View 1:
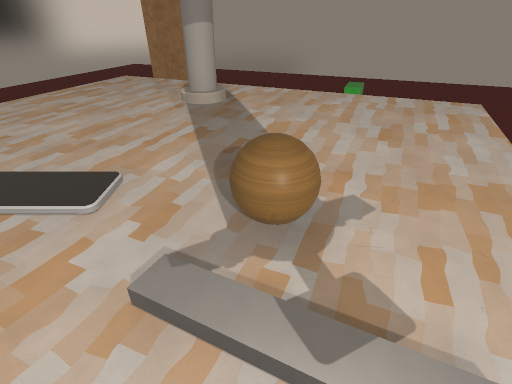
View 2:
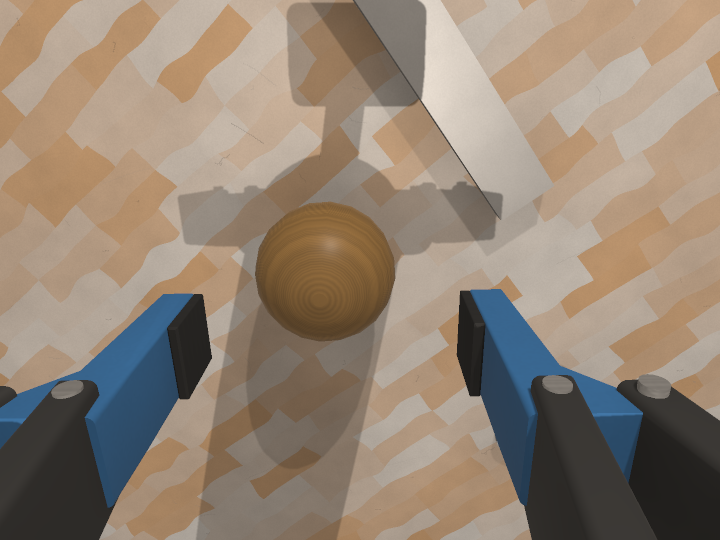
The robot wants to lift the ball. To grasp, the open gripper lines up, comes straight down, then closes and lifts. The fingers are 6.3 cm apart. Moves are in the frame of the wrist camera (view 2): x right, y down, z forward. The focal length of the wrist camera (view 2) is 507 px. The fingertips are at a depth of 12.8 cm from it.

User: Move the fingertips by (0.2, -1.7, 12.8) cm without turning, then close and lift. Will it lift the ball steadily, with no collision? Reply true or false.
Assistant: false

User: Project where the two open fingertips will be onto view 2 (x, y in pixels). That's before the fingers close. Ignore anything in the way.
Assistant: (287, 265) and (412, 263)

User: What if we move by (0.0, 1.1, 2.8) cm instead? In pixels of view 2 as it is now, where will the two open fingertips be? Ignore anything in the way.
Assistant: (235, 353) and (440, 351)

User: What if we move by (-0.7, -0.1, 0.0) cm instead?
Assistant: (180, 321) and (429, 318)
